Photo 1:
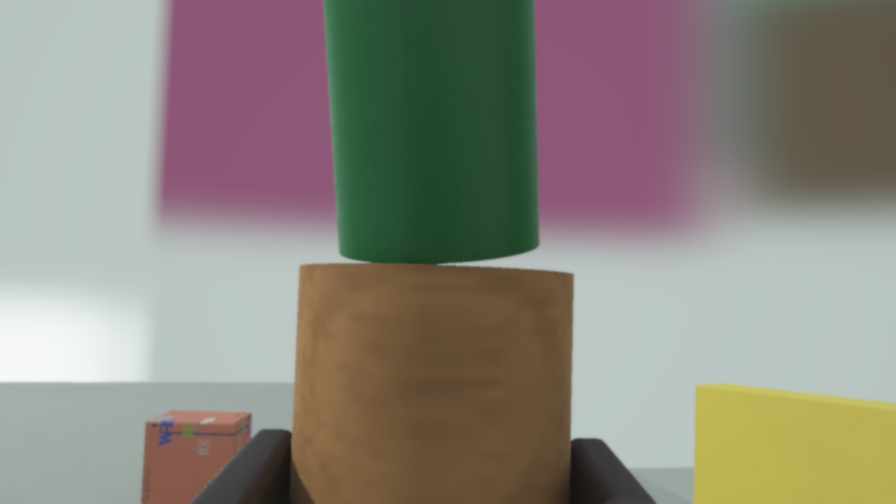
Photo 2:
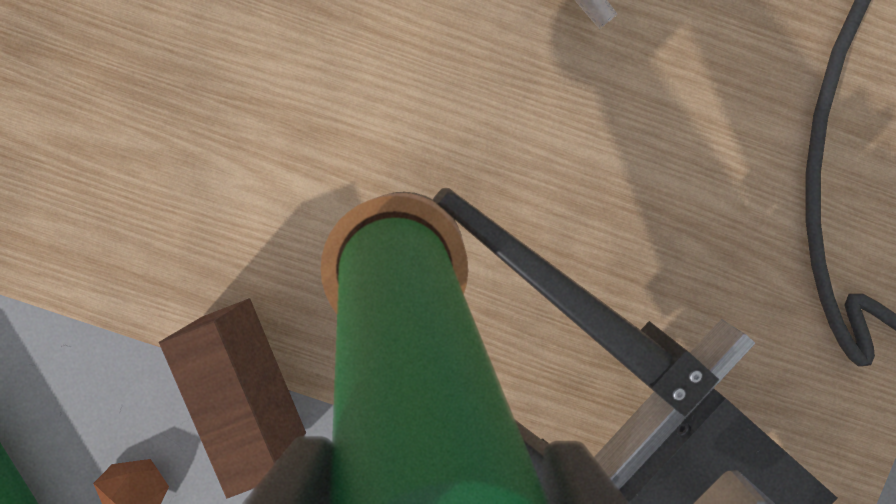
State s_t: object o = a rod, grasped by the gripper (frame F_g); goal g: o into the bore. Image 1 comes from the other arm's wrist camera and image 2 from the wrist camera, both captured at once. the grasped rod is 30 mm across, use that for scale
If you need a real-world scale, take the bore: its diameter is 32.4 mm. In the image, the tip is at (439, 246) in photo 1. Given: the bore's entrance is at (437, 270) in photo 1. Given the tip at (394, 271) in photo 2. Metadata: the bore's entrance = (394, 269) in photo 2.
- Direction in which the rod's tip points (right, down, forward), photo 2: [-0.12, -0.30, 0.95]
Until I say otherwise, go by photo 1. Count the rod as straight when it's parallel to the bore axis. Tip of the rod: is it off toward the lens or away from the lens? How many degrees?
Away from the lens, 13°
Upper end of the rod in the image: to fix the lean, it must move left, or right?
right
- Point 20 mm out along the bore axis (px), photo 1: (441, 139)
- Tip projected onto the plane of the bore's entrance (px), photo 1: (438, 270)
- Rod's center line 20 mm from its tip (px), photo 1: (433, 111)
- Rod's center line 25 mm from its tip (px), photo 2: (400, 305)
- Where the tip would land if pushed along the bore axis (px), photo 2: (395, 269)
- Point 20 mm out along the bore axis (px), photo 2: (389, 279)
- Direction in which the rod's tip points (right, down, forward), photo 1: [0.04, 0.99, 0.16]
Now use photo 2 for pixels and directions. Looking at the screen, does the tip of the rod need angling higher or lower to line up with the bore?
Lower
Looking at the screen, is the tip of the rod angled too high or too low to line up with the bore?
Too high
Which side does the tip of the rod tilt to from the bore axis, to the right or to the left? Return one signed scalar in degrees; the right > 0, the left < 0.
-7
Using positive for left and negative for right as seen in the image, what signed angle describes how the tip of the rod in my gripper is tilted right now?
7°
